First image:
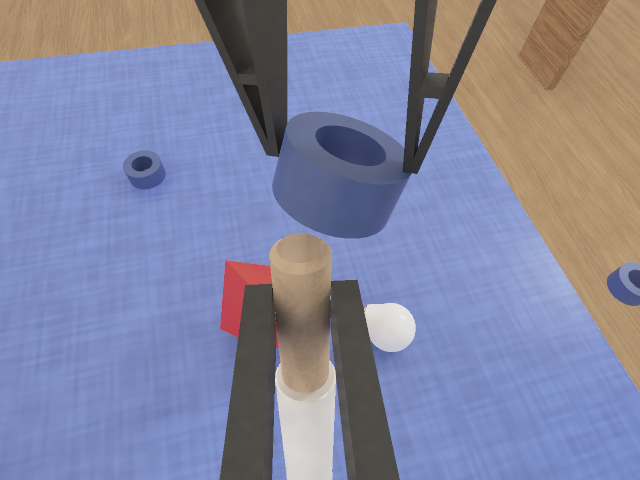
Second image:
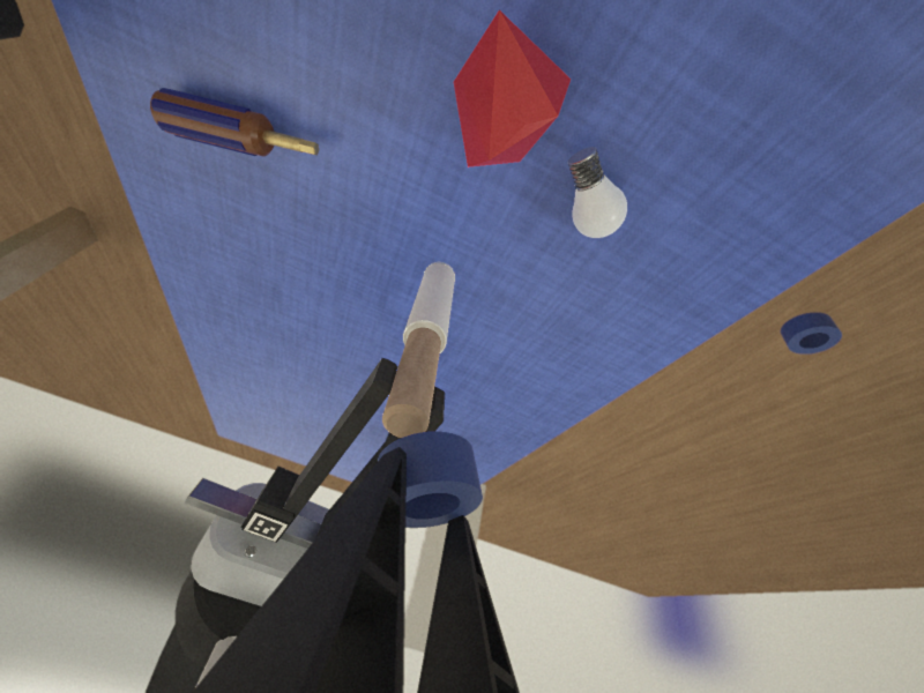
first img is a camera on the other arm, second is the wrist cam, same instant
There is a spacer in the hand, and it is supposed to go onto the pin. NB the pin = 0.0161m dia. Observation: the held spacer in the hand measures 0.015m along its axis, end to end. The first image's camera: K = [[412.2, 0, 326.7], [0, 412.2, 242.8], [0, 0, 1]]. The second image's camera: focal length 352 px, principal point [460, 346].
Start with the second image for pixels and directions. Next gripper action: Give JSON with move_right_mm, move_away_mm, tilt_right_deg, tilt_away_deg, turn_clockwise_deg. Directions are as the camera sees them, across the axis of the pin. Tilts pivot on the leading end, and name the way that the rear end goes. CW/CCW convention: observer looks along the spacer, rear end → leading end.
{"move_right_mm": -9.0, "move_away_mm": 0.2, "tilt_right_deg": -13, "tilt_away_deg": -9, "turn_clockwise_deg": 0}
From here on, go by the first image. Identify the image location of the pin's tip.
[300, 247]
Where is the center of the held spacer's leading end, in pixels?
[331, 198]
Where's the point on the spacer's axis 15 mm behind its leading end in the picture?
[351, 145]
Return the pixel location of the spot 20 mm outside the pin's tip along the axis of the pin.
[297, 179]
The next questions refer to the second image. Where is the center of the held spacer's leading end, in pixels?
[426, 458]
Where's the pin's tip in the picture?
[404, 425]
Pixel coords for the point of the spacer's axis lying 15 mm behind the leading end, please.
[431, 506]
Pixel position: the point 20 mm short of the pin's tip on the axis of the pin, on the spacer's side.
[392, 475]
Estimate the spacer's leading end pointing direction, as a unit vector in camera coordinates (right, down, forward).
[-0.16, -0.68, 0.72]
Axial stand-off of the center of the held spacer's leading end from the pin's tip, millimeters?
12.1 mm
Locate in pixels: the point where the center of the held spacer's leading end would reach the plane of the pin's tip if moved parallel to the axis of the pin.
[430, 430]
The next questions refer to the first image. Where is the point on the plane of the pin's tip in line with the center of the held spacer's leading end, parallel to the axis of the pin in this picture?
[330, 236]
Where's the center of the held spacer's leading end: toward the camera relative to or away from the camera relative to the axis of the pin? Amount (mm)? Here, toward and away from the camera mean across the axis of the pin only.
Away, 4.2 mm
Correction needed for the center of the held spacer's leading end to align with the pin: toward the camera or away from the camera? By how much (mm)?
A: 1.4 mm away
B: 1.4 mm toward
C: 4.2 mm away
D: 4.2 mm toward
D
